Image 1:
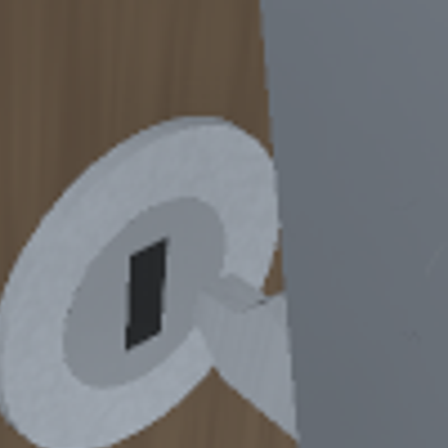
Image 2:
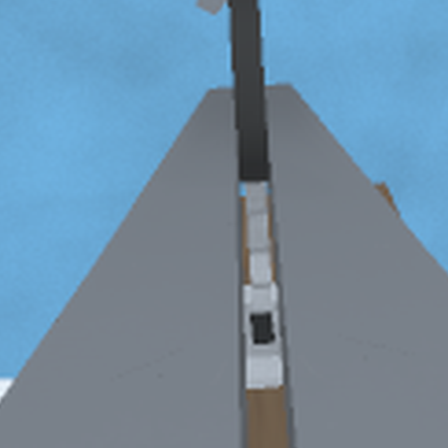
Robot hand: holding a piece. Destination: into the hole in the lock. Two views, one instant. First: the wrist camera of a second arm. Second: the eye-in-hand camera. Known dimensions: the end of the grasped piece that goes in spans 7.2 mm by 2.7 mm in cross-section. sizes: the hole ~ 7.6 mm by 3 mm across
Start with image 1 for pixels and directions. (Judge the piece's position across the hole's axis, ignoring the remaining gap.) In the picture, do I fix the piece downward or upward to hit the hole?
Fix it downward in the picture.
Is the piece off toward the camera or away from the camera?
toward the camera
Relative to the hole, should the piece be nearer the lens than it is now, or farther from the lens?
Farther
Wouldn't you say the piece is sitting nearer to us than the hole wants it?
Yes
